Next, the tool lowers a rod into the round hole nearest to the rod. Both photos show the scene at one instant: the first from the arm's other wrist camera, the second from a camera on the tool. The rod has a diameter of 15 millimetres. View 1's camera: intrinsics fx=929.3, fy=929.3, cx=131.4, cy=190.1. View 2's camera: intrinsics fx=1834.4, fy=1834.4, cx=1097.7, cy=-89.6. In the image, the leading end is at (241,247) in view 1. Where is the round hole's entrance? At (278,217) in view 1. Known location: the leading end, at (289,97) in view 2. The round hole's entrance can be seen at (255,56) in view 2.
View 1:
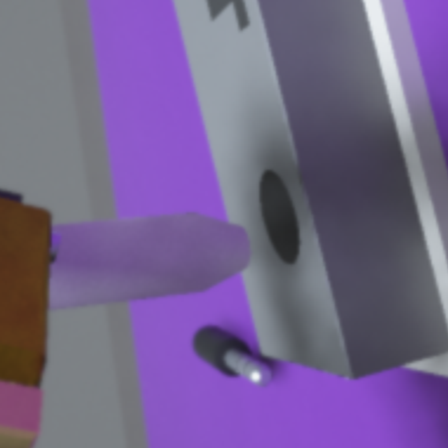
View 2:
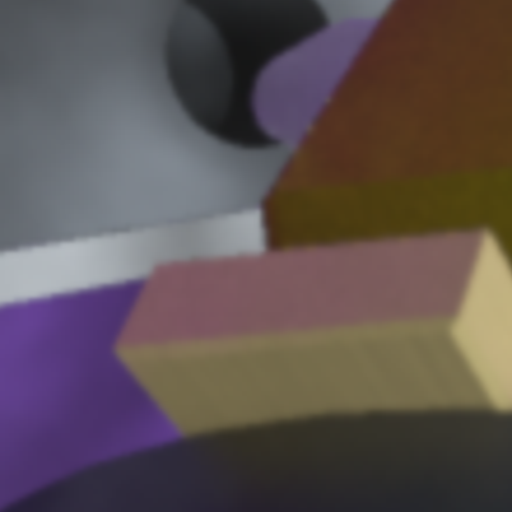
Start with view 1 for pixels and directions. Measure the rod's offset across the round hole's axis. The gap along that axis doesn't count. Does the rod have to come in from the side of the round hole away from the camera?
No
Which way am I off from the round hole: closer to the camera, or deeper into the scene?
Closer to the camera.
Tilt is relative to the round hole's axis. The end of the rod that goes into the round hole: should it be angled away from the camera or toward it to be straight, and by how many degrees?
Toward the camera, 6°
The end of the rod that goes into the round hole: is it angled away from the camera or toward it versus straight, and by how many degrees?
Away from the camera, 6°
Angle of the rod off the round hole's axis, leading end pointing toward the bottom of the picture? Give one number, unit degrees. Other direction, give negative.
8
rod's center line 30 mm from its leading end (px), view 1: (87,263)
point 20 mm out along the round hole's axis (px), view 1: (182,241)
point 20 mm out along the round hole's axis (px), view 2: (374,30)
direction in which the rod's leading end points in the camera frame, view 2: [-0.91, 0.07, 0.41]
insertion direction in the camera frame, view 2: [-0.83, 0.17, 0.53]
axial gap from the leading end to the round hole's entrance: 10.6 mm
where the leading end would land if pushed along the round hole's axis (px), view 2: (227,109)
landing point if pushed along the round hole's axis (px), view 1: (292,234)
